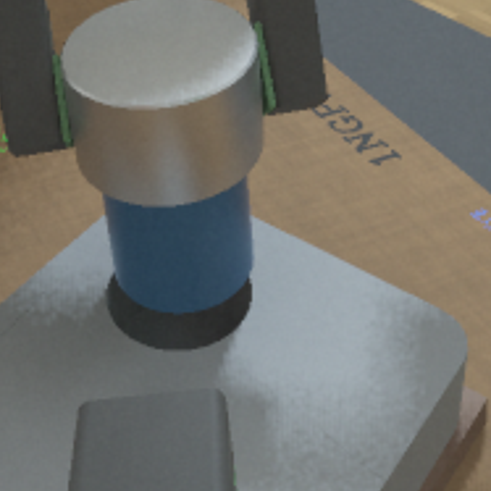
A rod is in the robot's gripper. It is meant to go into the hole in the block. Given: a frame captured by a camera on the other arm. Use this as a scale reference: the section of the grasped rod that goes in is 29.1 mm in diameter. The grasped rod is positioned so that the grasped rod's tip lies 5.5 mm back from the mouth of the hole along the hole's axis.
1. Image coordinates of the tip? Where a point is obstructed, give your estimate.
(183, 257)
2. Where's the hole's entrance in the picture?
(179, 291)
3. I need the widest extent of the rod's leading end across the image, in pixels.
140
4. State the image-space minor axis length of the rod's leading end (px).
103
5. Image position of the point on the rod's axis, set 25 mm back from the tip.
(172, 163)
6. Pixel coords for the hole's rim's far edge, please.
(177, 239)
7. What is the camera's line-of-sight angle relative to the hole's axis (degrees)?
44
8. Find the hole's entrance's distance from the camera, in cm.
23.1 cm
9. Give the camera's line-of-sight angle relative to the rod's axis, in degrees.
45
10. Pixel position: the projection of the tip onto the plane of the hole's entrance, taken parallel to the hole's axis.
(184, 277)
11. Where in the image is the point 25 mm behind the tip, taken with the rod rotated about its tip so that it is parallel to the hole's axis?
(179, 162)
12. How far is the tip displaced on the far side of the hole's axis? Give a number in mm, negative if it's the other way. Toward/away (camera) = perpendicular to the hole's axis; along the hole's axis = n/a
4
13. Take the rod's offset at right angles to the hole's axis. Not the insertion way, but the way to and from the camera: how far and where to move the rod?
4 mm closer to the camera
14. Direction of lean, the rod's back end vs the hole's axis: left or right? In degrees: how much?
3° left
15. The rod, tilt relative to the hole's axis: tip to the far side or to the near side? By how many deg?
0°
